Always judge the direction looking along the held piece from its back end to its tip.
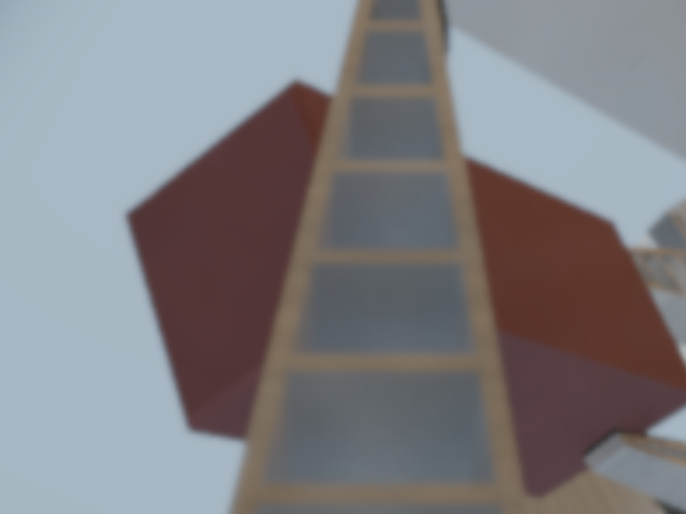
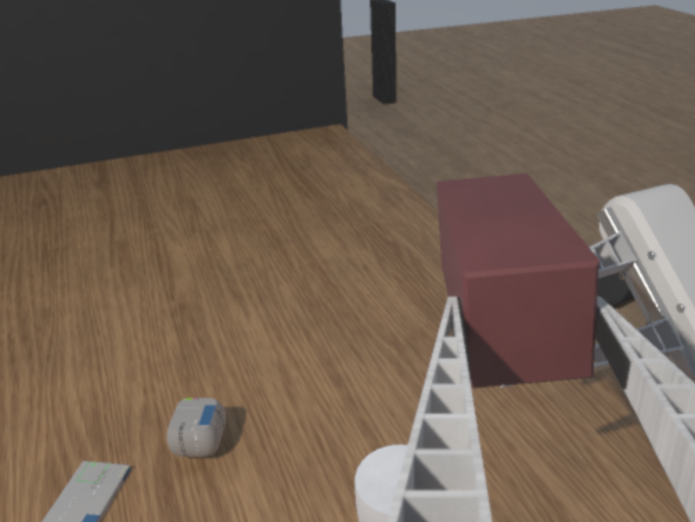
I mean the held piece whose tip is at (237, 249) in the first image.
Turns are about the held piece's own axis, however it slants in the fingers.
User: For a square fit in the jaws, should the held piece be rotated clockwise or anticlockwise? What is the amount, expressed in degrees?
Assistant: clockwise, 5 deg
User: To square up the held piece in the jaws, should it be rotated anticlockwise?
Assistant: no
